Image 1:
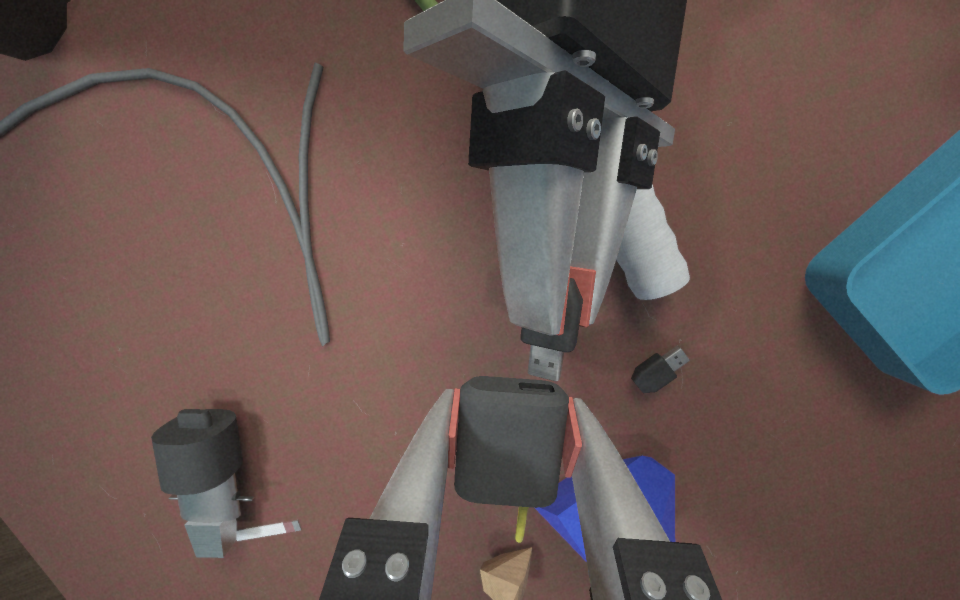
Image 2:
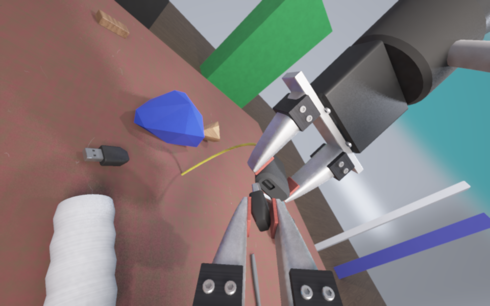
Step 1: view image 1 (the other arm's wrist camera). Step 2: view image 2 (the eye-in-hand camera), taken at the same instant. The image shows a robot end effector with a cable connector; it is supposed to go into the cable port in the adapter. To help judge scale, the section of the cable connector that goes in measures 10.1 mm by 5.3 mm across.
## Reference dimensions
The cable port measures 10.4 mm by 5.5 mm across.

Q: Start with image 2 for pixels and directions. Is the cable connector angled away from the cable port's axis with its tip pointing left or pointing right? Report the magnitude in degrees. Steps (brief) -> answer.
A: Tip at (256, 188)
30 mm back along its center line: (262, 223)
If it were straight, that would be at (257, 225)
The difference has a component of 4.5 px right
At about 1.75 px/mm, that's 4.5 / 1.75 = 2.6 mm
Its rear end leans asin(2.6 / 30) = 5° that way, so its tip points left
Answer: left, 5 degrees
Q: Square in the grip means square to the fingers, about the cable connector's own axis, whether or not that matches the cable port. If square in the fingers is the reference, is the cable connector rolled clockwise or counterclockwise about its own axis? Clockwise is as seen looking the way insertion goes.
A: counterclockwise
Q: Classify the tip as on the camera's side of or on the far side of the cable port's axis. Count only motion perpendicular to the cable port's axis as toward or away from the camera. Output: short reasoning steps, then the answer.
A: Image 2: tip at (256, 188), cable port at (268, 184)
Image 1: tip at (544, 374), cable port at (536, 387)
Let g be the gap along the axis, d the offset away from image 2's camera, and s the offset to the right in image 2
s ≈ -8.2 mm
In image 2 it looks 1.6 mm out along the axis: 0.7 g + 0.72 d + 0.03 s = 1.6
In image 1 it looks 1.9 mm across the axis (right is positive): -0.91 d - 0.42 s = 1.9
Solving: g = 0.9 mm, d = 1.7 mm
Answer: far side
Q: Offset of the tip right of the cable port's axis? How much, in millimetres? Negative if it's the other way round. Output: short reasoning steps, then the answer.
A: Tip at (256, 188), cable port at (268, 184)
Gap along the axis ≈ 1.0 mm
Pushed straight in, it lands at (256, 187)
Its miss has a component of 11.7 px left
Scale that way ≈ 1.43 px/mm
Offset = 11.7 / 1.43 = 8.2 mm
Answer: -8.2
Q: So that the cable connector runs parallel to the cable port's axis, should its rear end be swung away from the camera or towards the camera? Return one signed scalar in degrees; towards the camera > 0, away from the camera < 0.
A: -3
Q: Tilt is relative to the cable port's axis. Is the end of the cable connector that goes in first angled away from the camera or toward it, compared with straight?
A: away
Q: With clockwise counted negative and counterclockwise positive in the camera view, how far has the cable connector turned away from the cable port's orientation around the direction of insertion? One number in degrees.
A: -21°
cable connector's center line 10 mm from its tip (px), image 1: (547, 345)
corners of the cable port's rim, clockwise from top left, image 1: (518, 382), (552, 384), (555, 392), (519, 390)
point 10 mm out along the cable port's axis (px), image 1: (539, 355)
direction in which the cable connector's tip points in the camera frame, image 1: [-0.06, 0.95, 0.30]
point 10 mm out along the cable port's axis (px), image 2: (269, 195)
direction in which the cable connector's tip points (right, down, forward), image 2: [-0.05, -0.51, 0.86]
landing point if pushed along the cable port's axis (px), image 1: (543, 377)
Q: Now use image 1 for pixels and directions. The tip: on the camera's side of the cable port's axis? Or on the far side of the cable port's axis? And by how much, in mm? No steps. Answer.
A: far side, 8.1 mm
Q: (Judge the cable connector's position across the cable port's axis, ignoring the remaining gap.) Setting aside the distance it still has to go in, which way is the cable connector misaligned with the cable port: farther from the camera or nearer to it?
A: Farther
